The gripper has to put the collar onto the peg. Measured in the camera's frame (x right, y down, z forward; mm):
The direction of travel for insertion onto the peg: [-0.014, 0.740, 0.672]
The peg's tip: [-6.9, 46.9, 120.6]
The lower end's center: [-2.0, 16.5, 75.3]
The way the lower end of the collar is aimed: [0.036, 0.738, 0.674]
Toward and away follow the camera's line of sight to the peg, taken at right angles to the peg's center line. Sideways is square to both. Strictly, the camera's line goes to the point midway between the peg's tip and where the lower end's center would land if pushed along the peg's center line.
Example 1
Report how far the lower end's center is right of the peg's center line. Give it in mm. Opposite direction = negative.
+3

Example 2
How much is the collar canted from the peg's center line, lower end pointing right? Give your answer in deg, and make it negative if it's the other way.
+3

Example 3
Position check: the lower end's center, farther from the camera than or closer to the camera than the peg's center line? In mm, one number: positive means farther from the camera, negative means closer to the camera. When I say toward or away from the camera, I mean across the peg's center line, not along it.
-13
